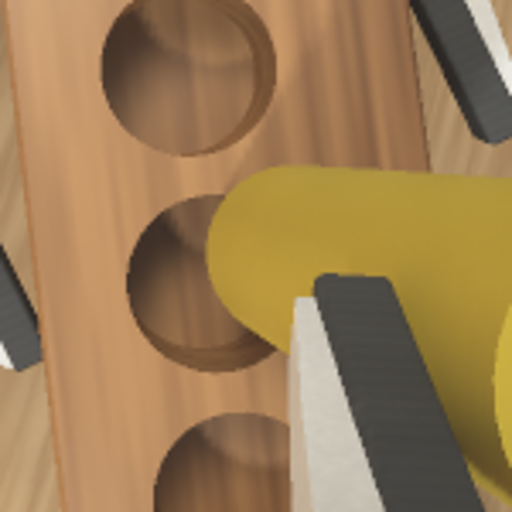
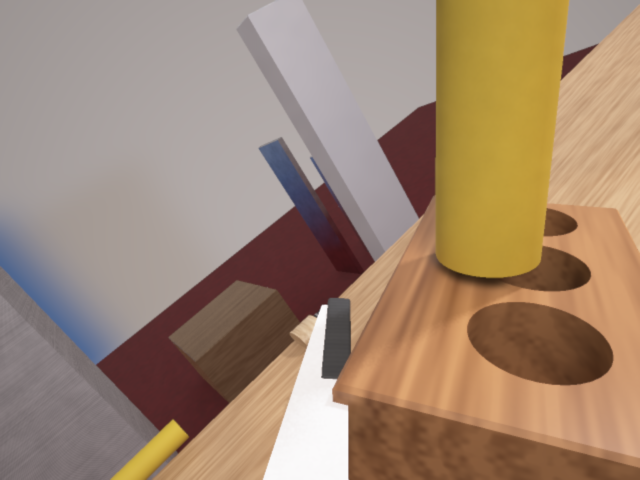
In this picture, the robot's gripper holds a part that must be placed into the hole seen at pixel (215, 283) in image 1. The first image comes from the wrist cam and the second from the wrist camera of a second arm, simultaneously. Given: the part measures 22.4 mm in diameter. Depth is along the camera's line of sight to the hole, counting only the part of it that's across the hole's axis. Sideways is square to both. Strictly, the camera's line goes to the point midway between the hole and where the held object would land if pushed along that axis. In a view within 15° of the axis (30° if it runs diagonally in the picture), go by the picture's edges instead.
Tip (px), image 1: [293, 252]
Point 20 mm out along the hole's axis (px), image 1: [232, 300]
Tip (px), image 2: [486, 253]
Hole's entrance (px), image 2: [533, 264]
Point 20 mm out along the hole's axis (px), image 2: [547, 180]
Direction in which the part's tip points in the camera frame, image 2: [0.10, 0.91, 0.41]
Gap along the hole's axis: 3 mm
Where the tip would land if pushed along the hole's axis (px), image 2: [485, 265]
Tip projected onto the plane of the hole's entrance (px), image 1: [290, 250]
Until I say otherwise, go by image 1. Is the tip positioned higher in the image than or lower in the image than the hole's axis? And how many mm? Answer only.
Higher, 4 mm
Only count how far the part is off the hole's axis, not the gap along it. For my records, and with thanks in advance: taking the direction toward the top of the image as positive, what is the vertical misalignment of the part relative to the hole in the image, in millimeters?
+4 mm
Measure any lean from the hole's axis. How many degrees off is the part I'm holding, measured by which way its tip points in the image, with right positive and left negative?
-3°
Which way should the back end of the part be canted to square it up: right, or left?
It should be canted left.
